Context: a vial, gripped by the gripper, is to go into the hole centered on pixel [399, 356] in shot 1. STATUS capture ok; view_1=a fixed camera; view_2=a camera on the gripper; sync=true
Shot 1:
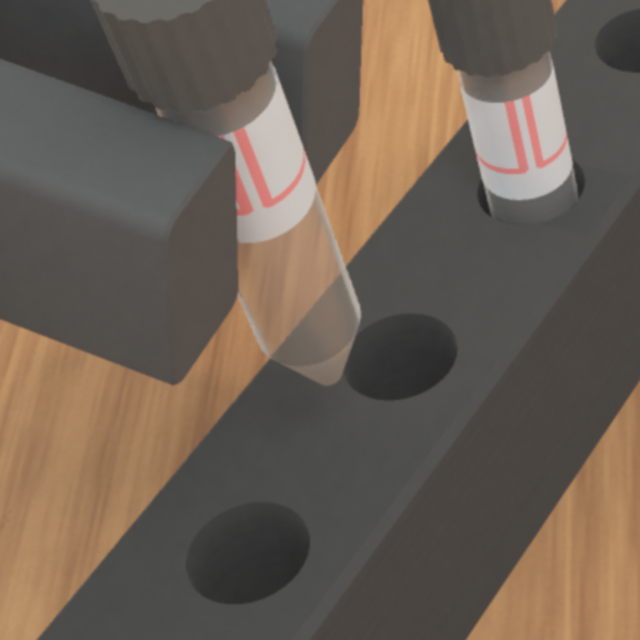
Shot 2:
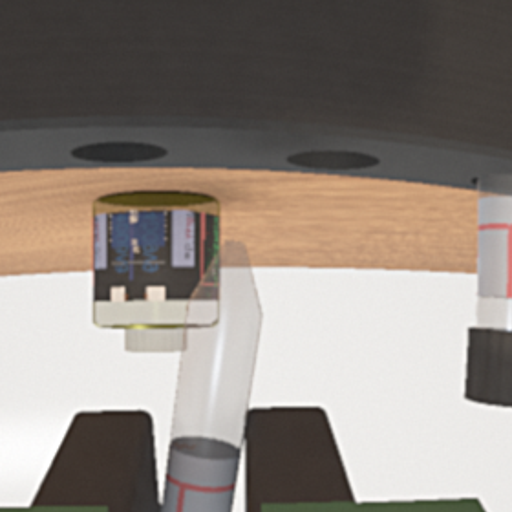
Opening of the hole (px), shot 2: (333, 160)
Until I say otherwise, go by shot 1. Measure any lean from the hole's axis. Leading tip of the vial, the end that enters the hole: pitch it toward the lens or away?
Toward the lens
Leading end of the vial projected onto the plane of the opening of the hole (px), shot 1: (353, 448)
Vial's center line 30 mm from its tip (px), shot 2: (205, 446)
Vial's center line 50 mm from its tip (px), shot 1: (201, 53)
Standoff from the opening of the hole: 11.8 mm
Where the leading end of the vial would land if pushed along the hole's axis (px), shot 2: (235, 158)
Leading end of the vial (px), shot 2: (235, 241)
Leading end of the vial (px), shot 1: (329, 374)
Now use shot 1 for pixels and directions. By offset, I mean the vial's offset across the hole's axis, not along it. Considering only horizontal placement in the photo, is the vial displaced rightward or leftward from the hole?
It's displaced leftward.
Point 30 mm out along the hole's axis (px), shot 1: (341, 158)
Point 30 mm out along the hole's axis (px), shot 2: (330, 372)
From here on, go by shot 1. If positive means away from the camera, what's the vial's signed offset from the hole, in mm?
-11.1 mm
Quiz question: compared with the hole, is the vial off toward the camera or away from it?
Toward it
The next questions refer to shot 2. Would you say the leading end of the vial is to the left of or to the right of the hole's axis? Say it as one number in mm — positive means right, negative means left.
-13.5
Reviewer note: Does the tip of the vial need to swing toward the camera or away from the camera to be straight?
The tip needs to swing 3° away from the camera.
